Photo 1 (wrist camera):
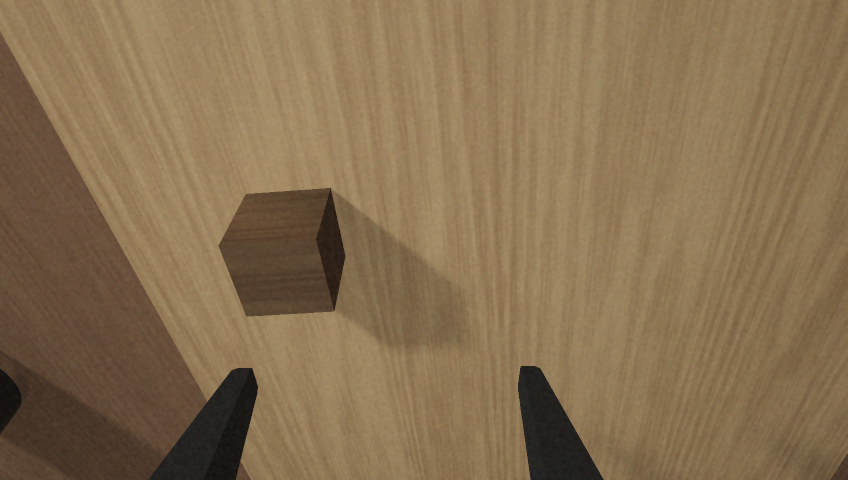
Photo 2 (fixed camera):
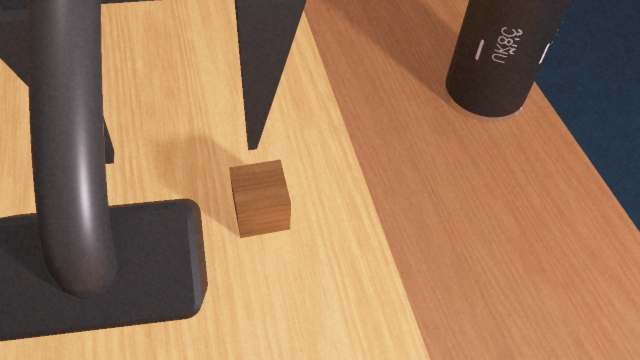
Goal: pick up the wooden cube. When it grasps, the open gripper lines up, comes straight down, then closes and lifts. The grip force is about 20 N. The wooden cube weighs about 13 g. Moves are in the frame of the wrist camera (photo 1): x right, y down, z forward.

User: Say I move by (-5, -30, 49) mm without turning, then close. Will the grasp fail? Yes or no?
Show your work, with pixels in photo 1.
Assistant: Open fingertips: (289, 245) and (476, 243)
Their height above the table: 11 mm
Way in: a finger hits the wooden cube at (279, 287).
Answer: Yes
